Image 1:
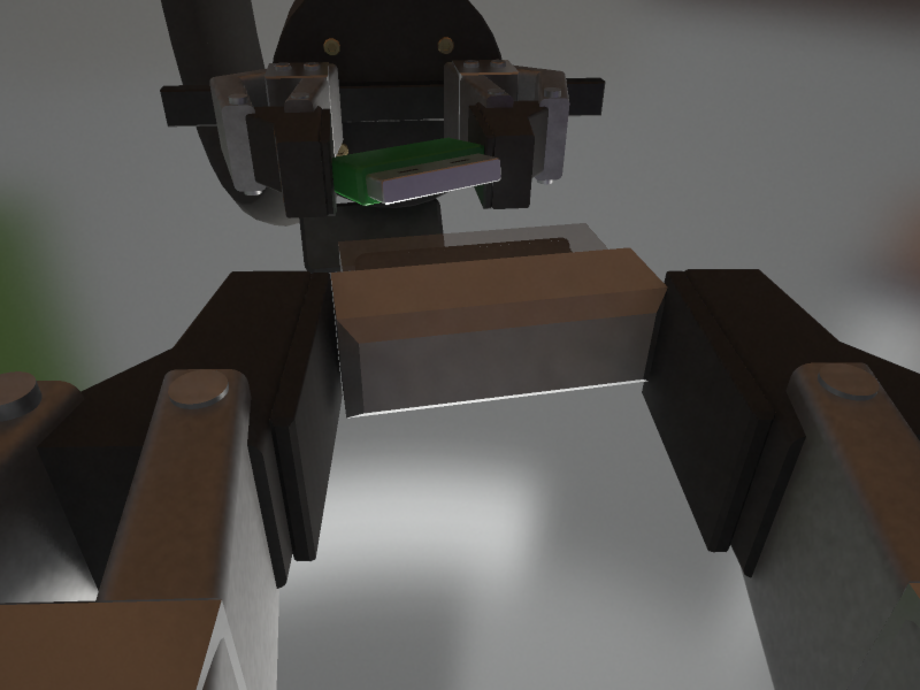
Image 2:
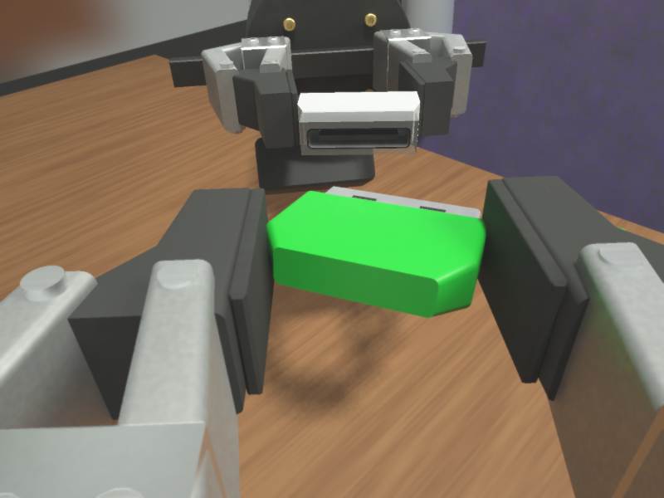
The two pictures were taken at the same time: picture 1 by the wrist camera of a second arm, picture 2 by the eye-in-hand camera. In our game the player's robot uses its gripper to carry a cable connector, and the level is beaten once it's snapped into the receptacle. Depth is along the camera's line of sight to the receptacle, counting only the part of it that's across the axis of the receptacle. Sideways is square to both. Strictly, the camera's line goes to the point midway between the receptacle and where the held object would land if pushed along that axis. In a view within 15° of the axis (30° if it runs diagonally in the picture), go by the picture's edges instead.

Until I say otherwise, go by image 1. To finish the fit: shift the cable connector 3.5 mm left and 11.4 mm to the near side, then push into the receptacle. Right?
No. Tilt the cable connector's back end 21° right, pivoting on its leading end. Then make that move, and push it straight in.
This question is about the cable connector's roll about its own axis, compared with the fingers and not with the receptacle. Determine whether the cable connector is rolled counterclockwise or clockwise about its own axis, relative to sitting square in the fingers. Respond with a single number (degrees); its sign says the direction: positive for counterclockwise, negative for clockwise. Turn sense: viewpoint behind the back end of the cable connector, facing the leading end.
-4
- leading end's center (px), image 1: (444, 180)
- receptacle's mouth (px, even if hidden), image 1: (465, 266)
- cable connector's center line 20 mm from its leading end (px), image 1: (403, 167)
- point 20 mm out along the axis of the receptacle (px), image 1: (438, 210)
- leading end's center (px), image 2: (401, 209)
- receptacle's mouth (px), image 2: (358, 138)
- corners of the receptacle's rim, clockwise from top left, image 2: (307, 130), (409, 128), (408, 146), (308, 147)
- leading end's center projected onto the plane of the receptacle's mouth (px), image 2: (386, 109)
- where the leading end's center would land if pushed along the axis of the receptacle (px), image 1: (516, 313)
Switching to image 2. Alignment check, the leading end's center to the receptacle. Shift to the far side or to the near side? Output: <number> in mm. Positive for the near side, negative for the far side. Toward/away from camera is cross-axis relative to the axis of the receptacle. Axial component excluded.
-8.0
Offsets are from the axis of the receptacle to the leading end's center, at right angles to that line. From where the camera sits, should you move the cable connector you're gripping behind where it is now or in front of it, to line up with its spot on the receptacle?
Behind
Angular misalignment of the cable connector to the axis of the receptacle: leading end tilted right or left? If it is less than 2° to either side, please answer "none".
right
